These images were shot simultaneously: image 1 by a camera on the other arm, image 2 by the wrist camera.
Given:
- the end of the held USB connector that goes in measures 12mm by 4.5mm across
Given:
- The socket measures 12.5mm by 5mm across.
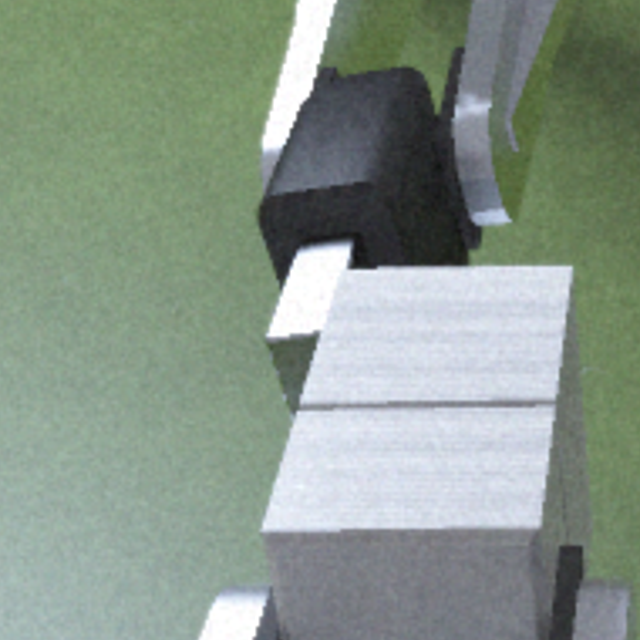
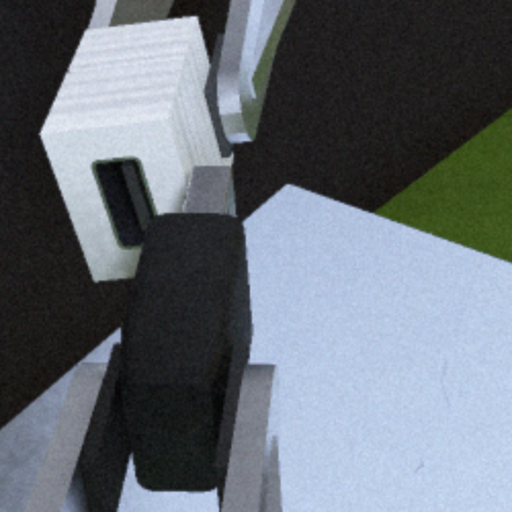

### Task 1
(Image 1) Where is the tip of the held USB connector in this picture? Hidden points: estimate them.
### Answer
(320, 407)
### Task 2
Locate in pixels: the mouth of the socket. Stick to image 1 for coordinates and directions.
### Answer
(471, 403)
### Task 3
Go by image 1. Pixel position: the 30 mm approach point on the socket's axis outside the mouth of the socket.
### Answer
(516, 158)
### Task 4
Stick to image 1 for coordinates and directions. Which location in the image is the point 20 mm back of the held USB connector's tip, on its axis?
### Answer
(370, 240)
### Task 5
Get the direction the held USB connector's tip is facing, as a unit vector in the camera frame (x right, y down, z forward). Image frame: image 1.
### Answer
[0.00, 0.48, -0.88]
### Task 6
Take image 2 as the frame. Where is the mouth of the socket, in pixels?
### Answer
(129, 204)
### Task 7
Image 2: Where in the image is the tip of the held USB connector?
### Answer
(216, 205)
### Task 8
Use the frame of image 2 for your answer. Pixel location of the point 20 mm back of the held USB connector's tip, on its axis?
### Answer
(192, 332)
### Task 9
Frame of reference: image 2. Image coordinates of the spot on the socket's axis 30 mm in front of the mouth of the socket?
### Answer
(69, 401)
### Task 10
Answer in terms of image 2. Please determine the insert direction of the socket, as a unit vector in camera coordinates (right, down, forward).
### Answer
[0.02, -0.53, 0.84]
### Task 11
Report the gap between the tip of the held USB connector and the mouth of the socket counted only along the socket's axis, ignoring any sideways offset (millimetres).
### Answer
1.0 mm
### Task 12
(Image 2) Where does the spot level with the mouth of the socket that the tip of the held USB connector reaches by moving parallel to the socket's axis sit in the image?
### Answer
(217, 200)
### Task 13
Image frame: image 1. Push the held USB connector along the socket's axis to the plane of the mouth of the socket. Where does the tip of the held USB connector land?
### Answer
(317, 416)
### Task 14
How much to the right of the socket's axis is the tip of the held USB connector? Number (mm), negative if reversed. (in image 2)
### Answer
9.7
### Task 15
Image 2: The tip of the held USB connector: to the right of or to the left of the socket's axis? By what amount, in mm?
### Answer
right, 9.7 mm
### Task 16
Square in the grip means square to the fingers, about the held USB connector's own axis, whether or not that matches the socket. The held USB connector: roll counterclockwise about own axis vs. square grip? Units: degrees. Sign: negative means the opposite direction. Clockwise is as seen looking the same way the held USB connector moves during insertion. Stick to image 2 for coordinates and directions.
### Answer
0
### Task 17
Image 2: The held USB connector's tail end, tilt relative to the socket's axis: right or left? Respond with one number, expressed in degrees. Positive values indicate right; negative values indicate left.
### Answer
1
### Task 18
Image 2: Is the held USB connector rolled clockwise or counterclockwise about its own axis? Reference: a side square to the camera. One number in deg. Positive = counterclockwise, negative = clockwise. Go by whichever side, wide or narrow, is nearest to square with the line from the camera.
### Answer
12
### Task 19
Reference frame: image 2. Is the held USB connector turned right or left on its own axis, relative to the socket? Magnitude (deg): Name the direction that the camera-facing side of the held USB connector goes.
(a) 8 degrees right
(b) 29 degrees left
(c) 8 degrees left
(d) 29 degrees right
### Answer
a
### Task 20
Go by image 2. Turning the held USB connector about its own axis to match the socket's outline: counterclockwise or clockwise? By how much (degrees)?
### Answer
counterclockwise, 8 degrees
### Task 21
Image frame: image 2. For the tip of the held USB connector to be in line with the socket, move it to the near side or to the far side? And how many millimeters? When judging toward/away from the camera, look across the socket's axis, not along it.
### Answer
far side, 3.5 mm
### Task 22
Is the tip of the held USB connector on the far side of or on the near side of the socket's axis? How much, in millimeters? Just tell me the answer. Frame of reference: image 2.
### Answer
near side, 3.5 mm
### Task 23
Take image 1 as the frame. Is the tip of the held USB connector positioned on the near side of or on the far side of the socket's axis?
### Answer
far side
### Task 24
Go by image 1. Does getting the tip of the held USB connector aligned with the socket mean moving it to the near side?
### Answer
yes
